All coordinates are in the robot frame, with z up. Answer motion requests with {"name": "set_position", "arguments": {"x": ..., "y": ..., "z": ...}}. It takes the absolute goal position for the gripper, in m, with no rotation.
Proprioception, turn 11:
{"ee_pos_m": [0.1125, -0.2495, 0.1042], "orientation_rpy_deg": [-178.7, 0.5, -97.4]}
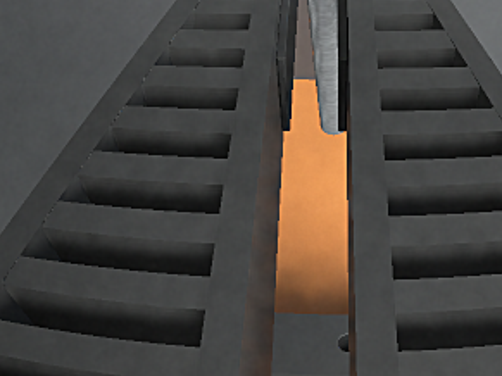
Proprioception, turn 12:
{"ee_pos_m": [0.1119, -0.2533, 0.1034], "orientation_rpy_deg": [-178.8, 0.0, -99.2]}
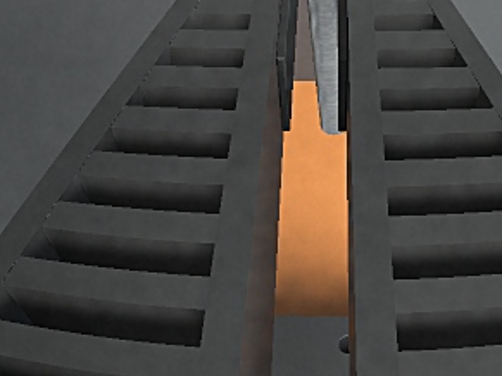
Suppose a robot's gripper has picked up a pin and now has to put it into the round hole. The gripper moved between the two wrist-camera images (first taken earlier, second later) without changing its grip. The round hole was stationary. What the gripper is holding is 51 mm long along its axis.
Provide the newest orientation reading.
[-178.8, 0.0, -99.2]
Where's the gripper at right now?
[0.1119, -0.2533, 0.1034]
